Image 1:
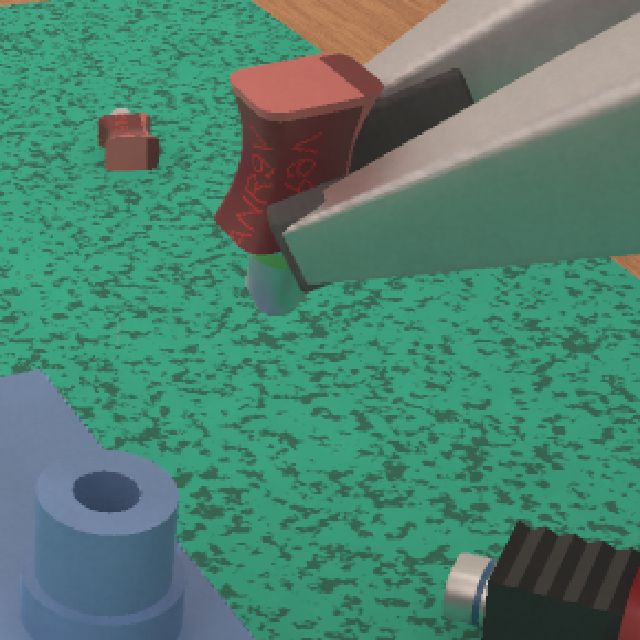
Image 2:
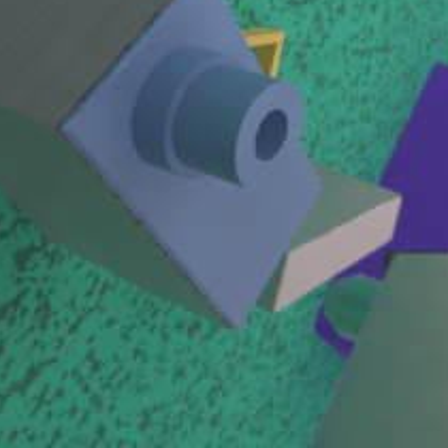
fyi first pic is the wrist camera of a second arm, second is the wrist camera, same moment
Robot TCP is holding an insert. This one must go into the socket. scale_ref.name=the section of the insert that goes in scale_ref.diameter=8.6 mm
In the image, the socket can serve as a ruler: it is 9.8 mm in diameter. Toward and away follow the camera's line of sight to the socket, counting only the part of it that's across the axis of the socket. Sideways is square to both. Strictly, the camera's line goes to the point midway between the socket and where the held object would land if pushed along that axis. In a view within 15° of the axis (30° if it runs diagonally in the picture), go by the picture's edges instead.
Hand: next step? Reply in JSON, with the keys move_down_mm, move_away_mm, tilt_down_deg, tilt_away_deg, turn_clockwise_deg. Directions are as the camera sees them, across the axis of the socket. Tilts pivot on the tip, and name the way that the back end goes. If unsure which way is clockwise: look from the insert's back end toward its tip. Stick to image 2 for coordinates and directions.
{"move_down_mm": -20.5, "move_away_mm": 10.9, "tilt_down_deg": 3, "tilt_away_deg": 4, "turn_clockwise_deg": 0}
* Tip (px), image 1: (275, 304)
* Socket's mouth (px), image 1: (106, 491)
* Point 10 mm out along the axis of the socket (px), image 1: (109, 435)
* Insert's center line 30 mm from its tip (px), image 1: (300, 118)
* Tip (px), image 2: (334, 298)
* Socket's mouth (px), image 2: (271, 135)
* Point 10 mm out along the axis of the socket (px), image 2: (316, 149)
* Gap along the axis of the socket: 28.5 mm
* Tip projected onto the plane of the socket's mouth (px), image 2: (191, 238)
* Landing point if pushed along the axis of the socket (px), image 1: (258, 468)
